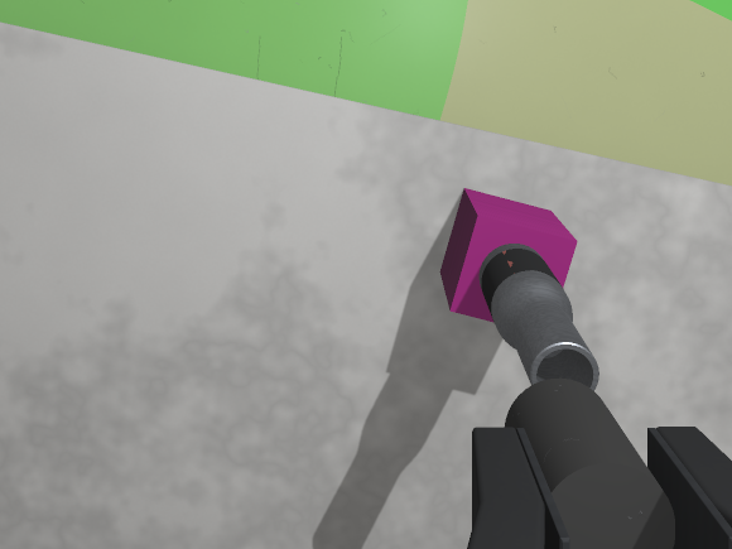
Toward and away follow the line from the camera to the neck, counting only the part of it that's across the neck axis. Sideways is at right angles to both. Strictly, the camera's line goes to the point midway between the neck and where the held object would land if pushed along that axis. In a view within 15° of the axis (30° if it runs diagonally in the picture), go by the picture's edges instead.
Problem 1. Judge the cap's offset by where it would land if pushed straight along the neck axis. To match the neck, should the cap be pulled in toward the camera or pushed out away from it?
Pulled in

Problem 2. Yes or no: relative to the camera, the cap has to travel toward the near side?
Yes

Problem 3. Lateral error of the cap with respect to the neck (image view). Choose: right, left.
Left

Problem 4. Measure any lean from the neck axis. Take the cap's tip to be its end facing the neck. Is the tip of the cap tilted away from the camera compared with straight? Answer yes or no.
yes

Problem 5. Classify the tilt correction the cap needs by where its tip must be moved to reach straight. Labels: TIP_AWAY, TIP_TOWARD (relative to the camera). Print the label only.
TIP_TOWARD

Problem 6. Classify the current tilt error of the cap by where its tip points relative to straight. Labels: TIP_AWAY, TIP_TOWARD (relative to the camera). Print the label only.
TIP_AWAY

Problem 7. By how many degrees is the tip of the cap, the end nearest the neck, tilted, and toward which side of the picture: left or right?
2° to the left

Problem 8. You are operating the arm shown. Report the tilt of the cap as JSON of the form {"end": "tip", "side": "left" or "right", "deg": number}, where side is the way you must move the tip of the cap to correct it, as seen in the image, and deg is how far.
{"end": "tip", "side": "right", "deg": 2}
